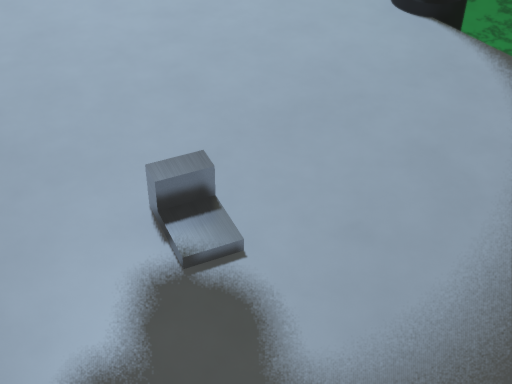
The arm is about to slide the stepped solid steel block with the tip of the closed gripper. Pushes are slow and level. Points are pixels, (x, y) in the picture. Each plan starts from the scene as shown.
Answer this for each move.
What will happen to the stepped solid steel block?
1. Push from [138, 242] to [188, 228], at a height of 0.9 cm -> It slides, and turns counterclockwise by about 25° (seen from above).
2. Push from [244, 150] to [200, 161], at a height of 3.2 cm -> It slides, and turns counterclockwise by about 10° (seen from above).
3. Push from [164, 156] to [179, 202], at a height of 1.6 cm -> It slides, and turns counterclockwise by about 20° (seen from above).
